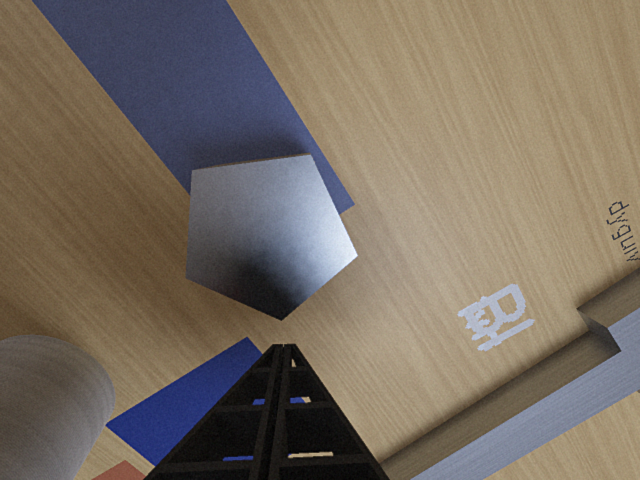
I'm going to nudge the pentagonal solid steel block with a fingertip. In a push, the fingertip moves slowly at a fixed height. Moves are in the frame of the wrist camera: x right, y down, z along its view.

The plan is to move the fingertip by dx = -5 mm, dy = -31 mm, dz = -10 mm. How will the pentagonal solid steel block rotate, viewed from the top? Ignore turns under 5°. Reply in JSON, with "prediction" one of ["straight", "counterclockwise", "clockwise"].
{"prediction": "straight"}

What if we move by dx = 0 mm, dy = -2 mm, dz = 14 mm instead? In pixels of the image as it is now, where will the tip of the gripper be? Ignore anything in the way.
(288, 331)

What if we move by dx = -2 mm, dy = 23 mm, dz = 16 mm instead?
(284, 391)

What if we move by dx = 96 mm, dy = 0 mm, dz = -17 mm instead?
(609, 371)

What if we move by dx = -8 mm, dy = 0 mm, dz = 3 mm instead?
(262, 345)
